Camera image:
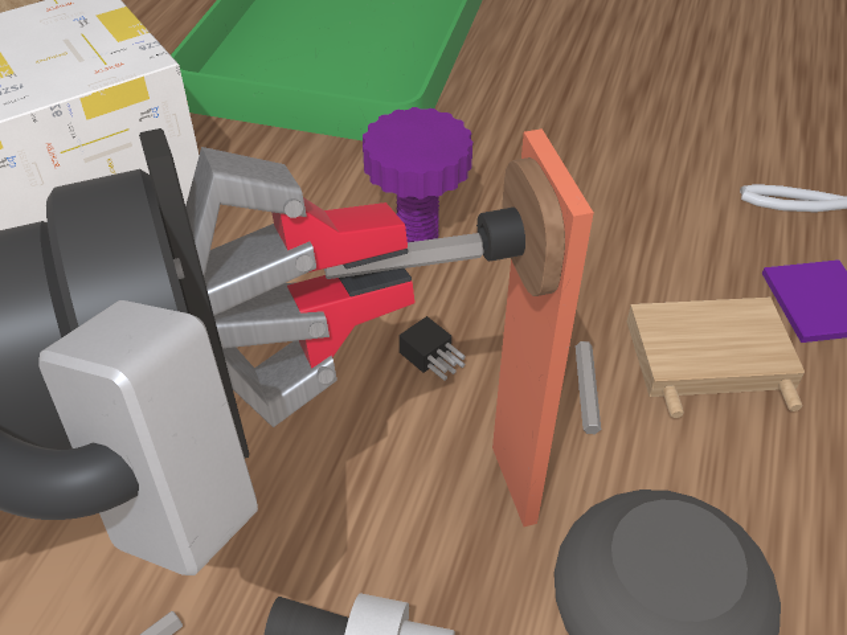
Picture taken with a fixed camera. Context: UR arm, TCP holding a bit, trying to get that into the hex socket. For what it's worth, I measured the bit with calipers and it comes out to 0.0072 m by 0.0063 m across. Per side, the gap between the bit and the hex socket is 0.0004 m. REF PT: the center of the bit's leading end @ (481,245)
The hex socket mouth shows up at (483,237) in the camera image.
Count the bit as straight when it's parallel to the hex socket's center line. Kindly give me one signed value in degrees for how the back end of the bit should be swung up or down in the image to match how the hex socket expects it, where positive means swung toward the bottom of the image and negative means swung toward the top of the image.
+3°

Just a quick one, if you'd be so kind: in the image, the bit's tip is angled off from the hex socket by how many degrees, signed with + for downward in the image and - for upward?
+3°

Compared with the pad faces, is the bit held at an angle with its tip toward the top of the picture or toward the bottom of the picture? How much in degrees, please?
3° down
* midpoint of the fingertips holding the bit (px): (400,252)
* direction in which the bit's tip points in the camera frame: [0.98, -0.15, 0.13]

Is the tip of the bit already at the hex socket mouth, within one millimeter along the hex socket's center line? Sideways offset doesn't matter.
yes
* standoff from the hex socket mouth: 0.4 mm
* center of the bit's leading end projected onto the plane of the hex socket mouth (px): (482,245)
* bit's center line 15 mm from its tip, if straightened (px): (429,255)
